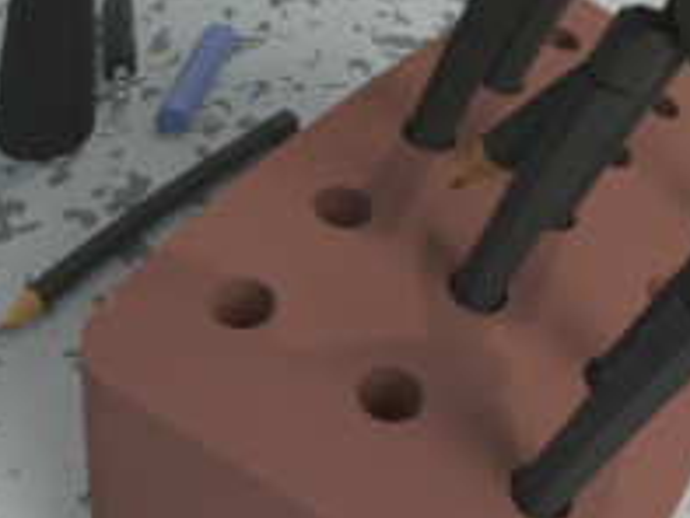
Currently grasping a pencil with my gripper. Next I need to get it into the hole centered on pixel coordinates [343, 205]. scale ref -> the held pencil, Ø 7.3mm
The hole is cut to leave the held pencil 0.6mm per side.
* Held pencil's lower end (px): [452, 188]
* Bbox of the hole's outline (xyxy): [312, 185, 373, 227]
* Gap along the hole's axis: 6.3 mm
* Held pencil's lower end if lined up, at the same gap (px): [354, 174]
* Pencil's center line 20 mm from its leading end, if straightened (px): [509, 82]
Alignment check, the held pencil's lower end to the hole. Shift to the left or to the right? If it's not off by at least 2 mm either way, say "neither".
Left
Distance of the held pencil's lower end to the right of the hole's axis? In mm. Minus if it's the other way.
+12.9
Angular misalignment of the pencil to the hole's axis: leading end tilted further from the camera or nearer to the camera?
Further
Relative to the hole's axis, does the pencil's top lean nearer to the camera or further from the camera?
Nearer
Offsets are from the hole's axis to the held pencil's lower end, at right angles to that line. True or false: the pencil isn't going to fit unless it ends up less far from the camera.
True
